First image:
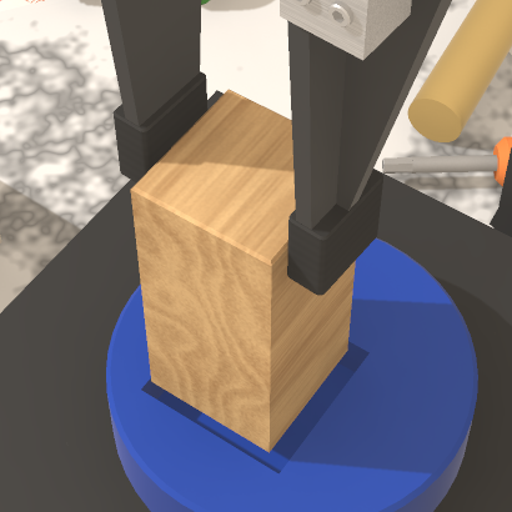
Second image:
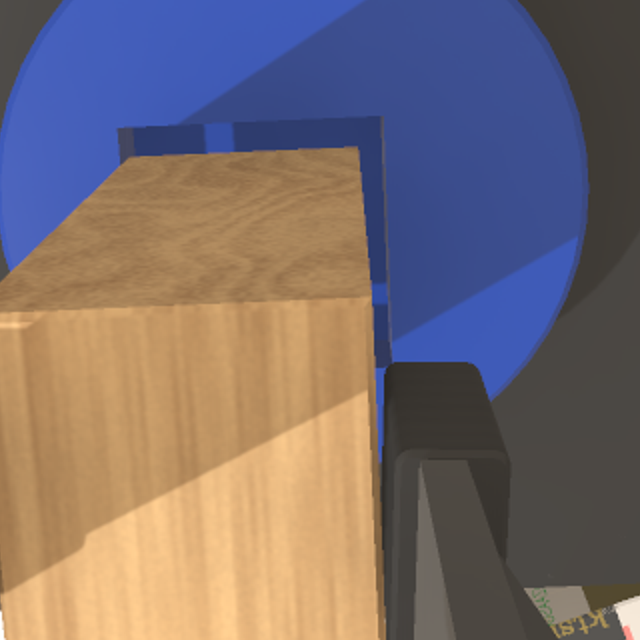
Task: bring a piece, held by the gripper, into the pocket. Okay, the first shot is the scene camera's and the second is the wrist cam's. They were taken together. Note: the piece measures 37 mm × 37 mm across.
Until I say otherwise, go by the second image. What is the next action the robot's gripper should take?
It's lined up and straight, so push it straight in.
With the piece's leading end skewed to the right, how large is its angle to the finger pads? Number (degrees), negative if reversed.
0
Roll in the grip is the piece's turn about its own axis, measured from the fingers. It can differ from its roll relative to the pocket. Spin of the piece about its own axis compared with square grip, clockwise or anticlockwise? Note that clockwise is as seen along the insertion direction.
anticlockwise
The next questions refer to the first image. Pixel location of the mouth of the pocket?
(256, 371)
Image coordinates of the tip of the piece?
(250, 367)
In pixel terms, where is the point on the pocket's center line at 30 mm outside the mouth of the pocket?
(256, 305)
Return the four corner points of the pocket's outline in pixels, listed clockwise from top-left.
(236, 278), (369, 352), (278, 474), (140, 389)
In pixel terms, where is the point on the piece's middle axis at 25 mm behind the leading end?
(249, 312)
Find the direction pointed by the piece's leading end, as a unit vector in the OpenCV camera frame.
[0.00, 0.64, 0.77]
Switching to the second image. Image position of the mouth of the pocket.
(258, 250)
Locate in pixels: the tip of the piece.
(250, 261)
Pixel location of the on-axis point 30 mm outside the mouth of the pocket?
(243, 310)
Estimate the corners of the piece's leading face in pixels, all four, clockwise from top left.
(135, 160), (353, 150), (362, 358), (152, 367)
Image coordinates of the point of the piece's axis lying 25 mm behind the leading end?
(236, 310)
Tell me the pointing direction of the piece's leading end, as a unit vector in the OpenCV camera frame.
[0.00, -0.19, 0.98]
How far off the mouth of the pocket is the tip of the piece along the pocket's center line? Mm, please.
2.2 mm
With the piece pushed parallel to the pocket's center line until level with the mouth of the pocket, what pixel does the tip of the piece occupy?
(251, 257)
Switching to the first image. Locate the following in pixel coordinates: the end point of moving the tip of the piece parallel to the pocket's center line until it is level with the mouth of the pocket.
(250, 372)
